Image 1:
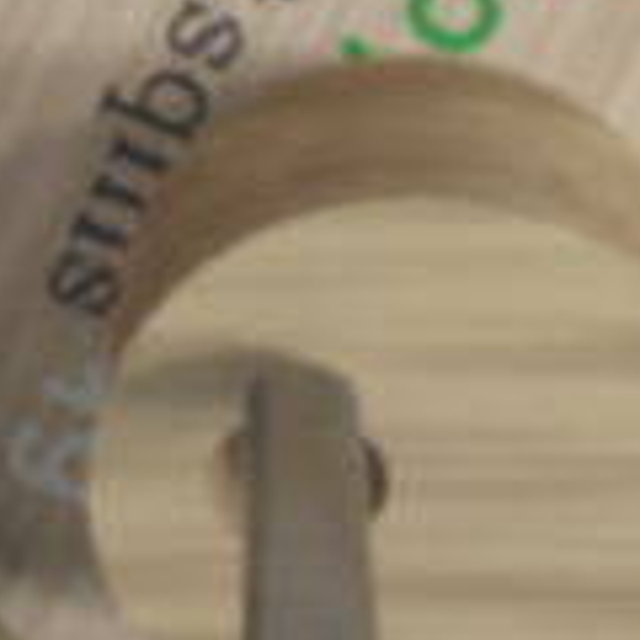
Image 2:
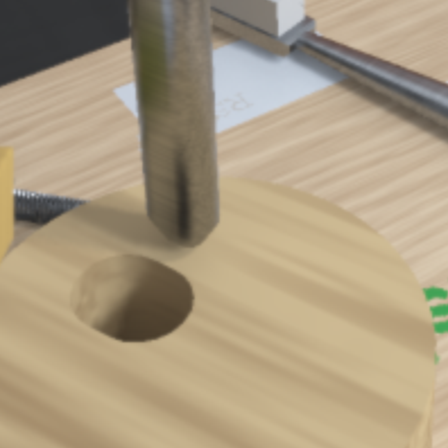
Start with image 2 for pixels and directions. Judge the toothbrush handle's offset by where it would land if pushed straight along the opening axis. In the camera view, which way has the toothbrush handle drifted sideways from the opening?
To the right

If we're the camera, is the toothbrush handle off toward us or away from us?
away from us

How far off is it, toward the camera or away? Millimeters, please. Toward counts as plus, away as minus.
-8.8 mm
